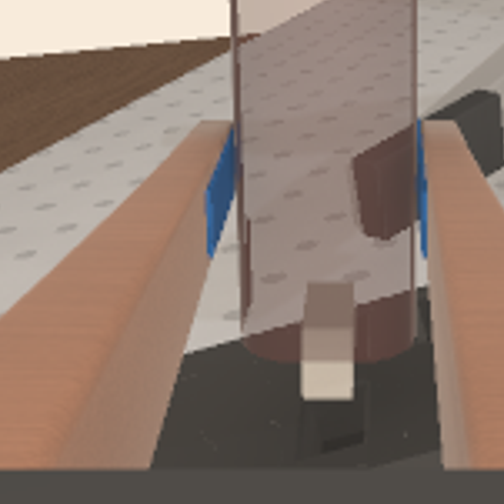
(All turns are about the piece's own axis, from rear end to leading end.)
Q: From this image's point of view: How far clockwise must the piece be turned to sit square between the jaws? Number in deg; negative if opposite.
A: 0
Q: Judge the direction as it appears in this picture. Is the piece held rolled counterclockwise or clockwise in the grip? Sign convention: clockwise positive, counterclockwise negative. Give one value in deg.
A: 0
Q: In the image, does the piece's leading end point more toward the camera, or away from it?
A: Away
